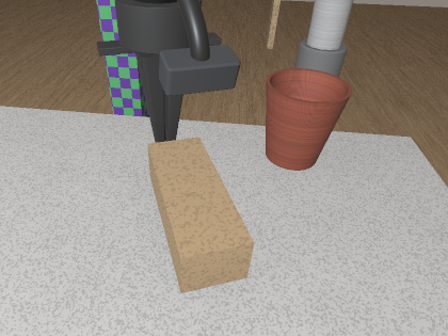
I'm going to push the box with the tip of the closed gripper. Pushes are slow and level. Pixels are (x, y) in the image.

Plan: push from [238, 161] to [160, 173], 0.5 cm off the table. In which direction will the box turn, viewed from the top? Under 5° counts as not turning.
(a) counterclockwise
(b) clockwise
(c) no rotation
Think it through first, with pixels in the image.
In the image, it goes mostly left.
The center of mass is at [191, 203]. Projected to the push's height, it's at [191, 216].
The push's line passes above the center of mass.
Pushing left, above the center of mass, turns it counterclockwise.
Answer: a
